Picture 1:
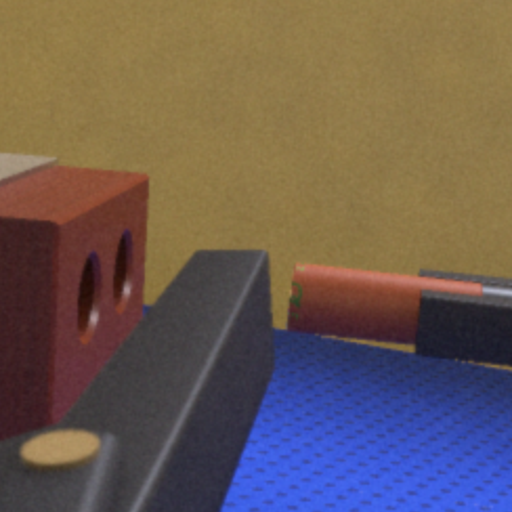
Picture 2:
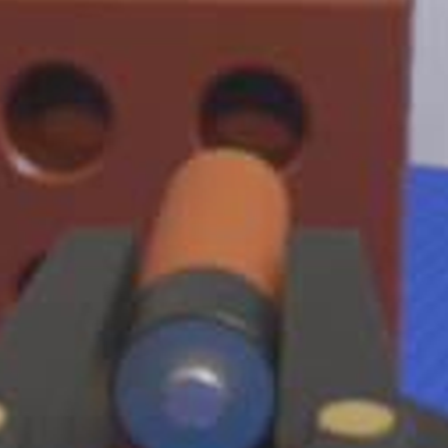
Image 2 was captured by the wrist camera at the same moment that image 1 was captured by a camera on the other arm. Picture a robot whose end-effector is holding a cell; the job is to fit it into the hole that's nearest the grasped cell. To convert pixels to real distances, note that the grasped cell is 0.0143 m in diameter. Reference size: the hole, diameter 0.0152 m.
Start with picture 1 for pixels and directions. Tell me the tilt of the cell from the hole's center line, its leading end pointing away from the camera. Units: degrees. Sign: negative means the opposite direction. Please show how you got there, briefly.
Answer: If it were straight, the cell would be seen about 84° from end-on
It's seen about 87° from end-on
Its back end leans 87 - 84 = 3° farther from the camera, so its leading end points closer to the camera
Final answer: -3
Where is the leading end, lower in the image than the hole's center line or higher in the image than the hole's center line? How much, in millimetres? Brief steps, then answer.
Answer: Leading end at (290, 297), hole at (123, 271)
Gap along the axis ≈ 34.1 mm
Pushed straight in, it lands at (123, 282)
Its miss has a component of 11.1 px down in the image
Scale that way ≈ 4.9 px/mm
Offset = 11.1 / 4.9 = 2.3 mm
Final answer: 2.3 mm lower
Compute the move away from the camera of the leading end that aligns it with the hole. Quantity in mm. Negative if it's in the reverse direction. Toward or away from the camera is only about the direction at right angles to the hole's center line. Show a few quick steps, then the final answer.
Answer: Picture 1: leading end at (290, 297), hole at (123, 271)
Picture 2: leading end at (226, 208), hole at (250, 126)
Let g be the gap along the axis, d the offset away from picture 1's camera, and s the offset downward in picture 1
s ≈ 2.3 mm
In picture 1 it looks 33.4 mm out along the axis: 0.98 g + 0.21 d = 33.4
In picture 2 it looks 0.8 mm across the axis (right is positive): 0.99 d + 0.16 s = 0.8
Solving: g = 34.0 mm, d = 0.4 mm
Final answer: -0.4
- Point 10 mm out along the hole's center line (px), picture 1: (173, 275)
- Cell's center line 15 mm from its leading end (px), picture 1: (363, 305)
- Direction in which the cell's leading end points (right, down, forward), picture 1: [-0.99, -0.11, -0.09]
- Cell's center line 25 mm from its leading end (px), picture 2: (213, 285)
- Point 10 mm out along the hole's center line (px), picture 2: (244, 142)
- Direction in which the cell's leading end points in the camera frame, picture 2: [0.00, -0.34, 0.94]
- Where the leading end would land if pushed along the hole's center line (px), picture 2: (250, 142)
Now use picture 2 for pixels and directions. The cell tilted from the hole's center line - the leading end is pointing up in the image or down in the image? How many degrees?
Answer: 2° up
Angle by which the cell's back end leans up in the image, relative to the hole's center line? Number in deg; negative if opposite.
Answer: -2
